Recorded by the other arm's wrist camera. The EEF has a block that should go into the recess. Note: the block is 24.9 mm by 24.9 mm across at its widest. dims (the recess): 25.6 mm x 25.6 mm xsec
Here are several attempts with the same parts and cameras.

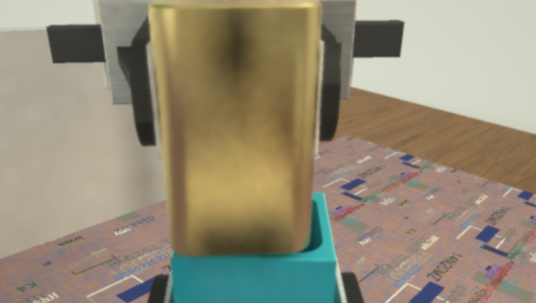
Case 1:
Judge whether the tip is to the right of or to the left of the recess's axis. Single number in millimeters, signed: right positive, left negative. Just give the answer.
-3.4

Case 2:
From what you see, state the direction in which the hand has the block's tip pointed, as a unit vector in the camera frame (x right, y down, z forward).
[0.01, 0.88, 0.48]

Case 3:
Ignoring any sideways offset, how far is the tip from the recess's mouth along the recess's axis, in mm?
1.7 mm

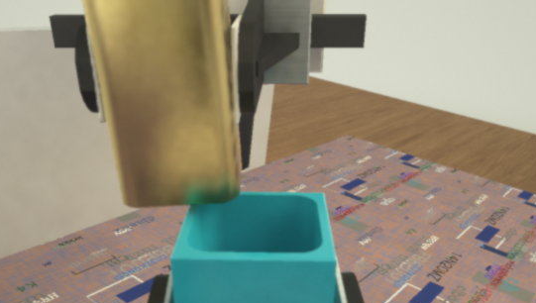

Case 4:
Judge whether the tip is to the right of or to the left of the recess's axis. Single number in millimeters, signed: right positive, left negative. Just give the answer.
-14.6

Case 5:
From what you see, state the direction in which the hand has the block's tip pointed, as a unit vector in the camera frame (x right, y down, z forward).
[0.06, 0.88, 0.48]

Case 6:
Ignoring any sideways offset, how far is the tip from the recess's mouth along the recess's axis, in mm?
2.1 mm

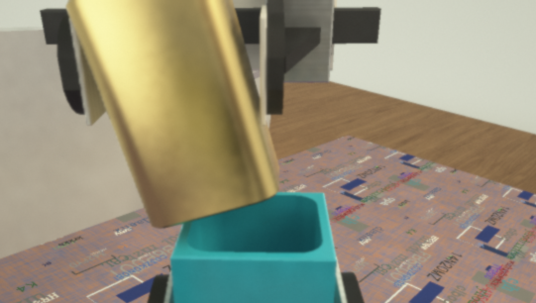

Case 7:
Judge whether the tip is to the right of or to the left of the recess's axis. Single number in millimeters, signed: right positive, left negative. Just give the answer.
-7.2

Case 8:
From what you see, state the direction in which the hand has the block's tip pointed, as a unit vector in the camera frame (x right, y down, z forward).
[0.28, 0.89, 0.35]

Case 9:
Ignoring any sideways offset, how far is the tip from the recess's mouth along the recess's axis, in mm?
5.1 mm

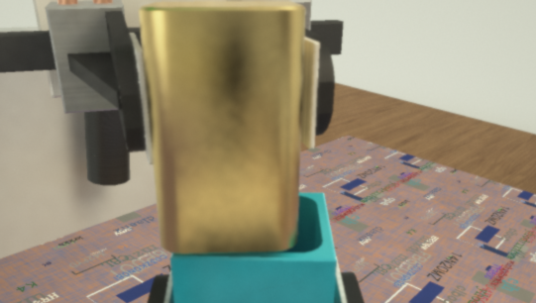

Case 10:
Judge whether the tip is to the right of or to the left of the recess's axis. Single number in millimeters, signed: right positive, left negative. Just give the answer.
-5.4

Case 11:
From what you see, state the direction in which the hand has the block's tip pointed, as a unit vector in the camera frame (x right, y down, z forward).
[0.00, 0.90, 0.44]

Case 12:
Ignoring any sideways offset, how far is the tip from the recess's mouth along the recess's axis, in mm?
0.7 mm

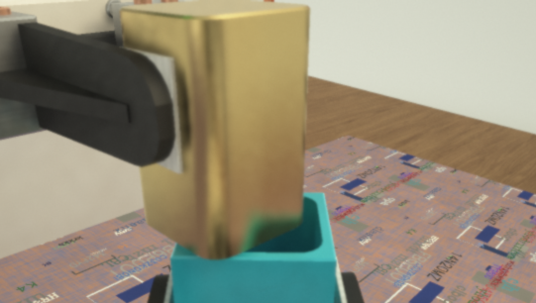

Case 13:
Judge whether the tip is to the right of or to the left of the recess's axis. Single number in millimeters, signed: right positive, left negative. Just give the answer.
-6.5

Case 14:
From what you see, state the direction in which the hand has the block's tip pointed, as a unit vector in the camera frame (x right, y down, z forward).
[0.01, 0.88, 0.48]

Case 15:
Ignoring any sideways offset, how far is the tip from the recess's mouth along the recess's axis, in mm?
0.2 mm

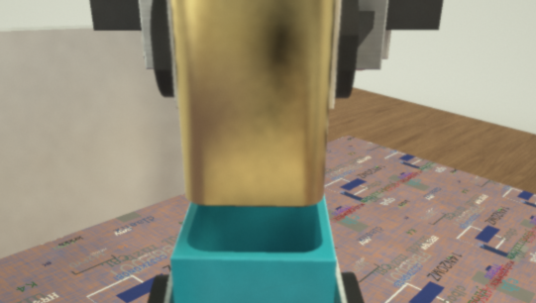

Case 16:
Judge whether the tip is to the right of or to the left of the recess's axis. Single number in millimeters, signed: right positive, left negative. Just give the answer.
0.0

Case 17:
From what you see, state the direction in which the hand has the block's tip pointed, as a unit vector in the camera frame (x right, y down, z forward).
[0.01, 0.88, 0.48]

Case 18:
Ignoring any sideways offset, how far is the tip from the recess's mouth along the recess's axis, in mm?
8.7 mm

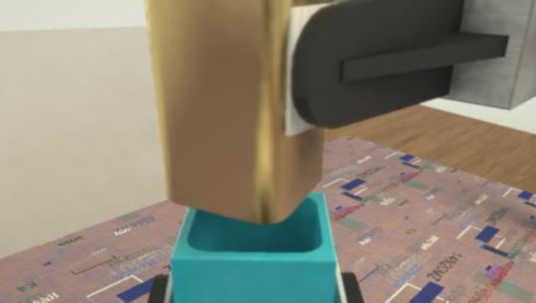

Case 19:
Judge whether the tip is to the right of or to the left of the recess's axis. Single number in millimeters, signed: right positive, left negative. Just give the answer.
-1.9

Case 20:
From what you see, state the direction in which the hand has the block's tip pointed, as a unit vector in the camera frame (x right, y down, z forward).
[0.01, 0.85, 0.53]

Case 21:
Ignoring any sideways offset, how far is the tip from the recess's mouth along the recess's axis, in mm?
7.3 mm
